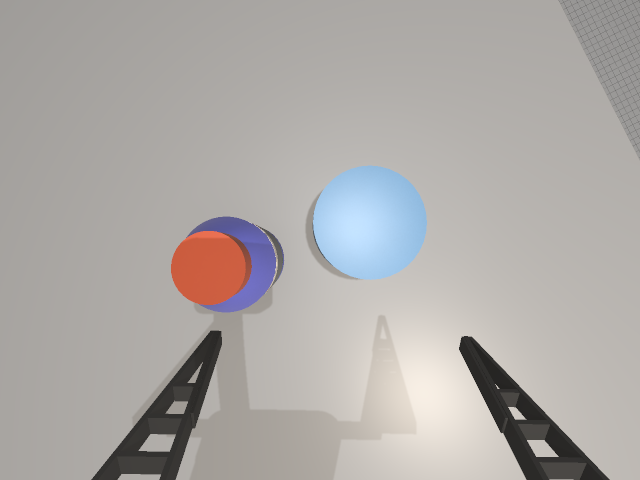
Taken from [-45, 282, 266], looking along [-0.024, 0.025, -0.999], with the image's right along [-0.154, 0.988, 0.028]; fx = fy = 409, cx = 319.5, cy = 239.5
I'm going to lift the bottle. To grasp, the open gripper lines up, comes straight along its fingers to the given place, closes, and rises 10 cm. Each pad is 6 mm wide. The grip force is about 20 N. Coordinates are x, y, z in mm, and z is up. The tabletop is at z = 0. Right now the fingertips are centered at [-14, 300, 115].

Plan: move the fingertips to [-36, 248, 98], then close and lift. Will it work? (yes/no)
yes

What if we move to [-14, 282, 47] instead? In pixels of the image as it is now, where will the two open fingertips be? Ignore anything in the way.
[215, 304] and [380, 308]

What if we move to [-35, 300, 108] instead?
[234, 278] and [461, 284]

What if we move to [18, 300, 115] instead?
[207, 425] and [447, 429]

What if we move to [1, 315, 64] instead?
[269, 348] and [446, 352]
